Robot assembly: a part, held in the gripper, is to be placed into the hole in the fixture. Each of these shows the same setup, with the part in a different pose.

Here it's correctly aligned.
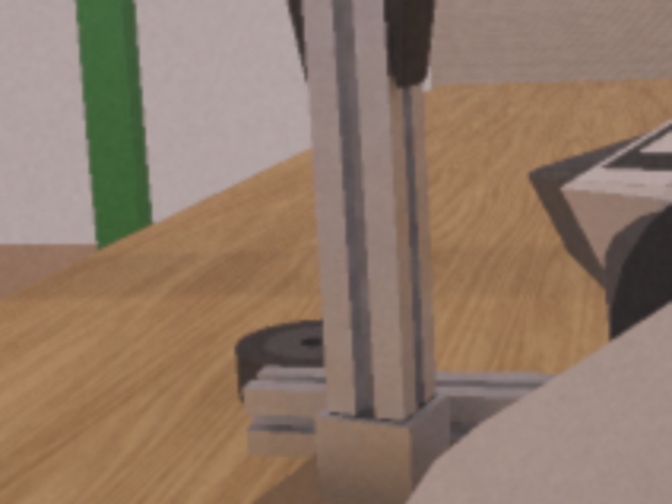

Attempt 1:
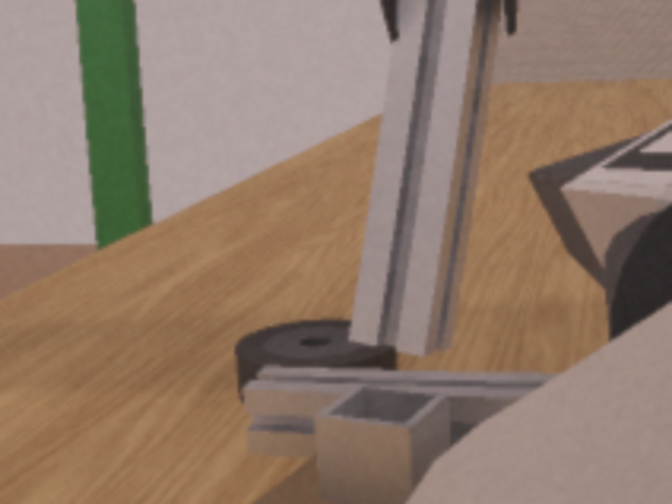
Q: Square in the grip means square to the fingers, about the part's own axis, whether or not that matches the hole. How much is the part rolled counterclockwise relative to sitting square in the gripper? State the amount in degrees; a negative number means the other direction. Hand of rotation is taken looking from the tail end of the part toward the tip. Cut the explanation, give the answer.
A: -17
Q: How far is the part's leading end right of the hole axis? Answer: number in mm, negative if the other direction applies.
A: 5.1
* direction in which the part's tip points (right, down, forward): [-0.14, 0.99, 0.06]

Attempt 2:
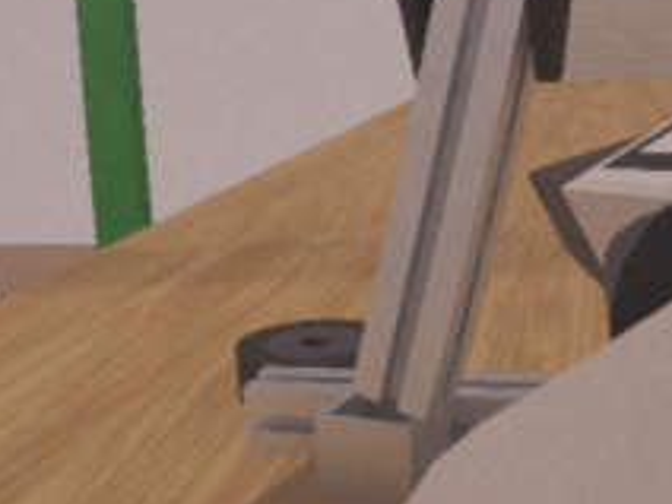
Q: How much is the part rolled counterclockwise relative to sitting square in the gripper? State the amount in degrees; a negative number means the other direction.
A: 0
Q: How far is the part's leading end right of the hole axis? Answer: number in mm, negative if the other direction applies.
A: 5.5
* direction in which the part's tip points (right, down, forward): [-0.18, 0.94, 0.29]

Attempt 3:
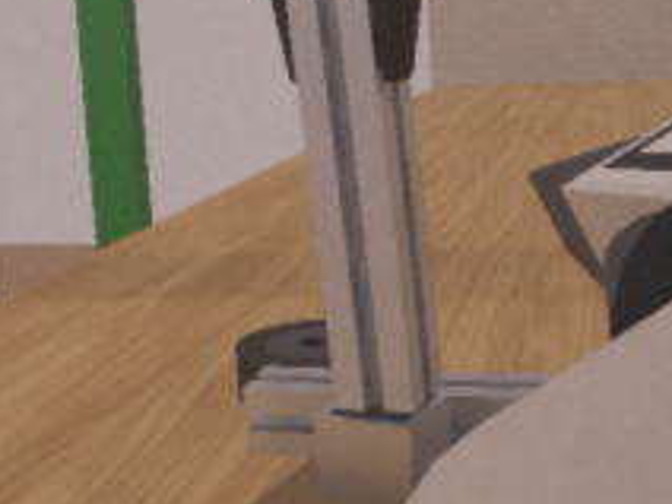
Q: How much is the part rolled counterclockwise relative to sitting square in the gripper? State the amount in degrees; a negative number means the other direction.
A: 0
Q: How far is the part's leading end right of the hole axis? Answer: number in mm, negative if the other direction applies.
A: 2.1
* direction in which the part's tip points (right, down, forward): [0.13, 0.98, 0.14]

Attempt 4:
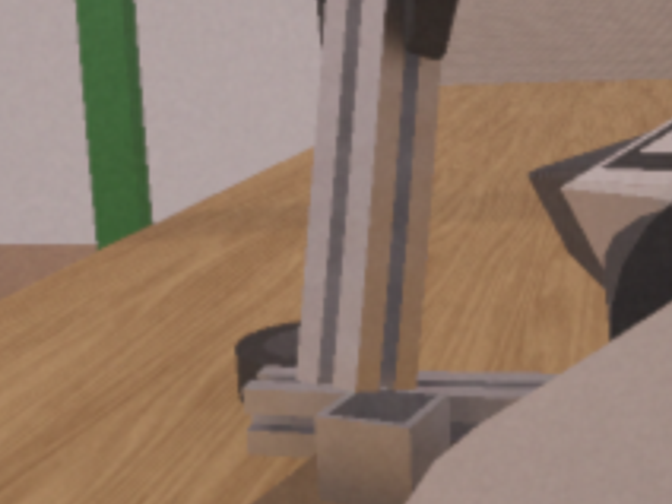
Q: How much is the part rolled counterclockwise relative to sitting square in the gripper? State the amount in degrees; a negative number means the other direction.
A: -8
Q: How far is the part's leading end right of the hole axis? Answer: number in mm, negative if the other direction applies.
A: -6.2
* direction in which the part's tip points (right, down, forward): [-0.08, 1.00, -0.04]

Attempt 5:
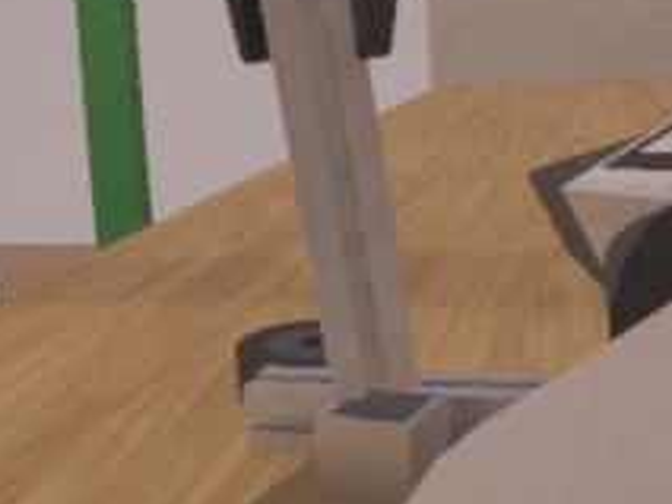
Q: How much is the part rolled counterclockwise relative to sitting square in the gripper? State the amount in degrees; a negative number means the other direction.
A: 32
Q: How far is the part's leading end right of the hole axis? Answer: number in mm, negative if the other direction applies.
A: -2.2
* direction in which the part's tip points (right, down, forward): [0.18, 0.95, 0.26]

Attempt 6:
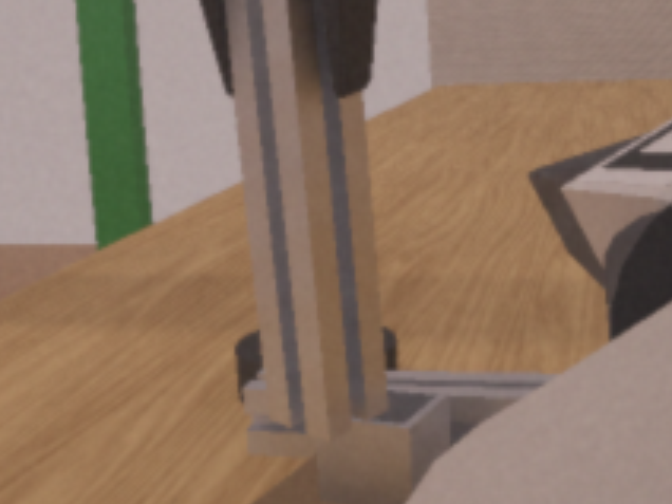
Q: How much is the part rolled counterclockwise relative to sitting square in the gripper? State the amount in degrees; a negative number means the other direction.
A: -18
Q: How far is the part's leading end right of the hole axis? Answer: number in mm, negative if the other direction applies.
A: -13.1
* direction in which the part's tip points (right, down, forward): [0.10, 0.96, 0.26]

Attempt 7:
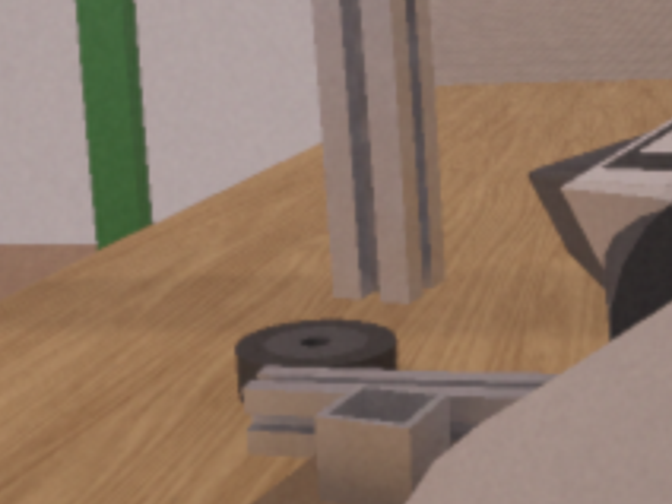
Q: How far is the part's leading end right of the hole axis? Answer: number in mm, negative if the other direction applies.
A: 3.1
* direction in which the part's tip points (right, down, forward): [0.08, 0.98, 0.20]
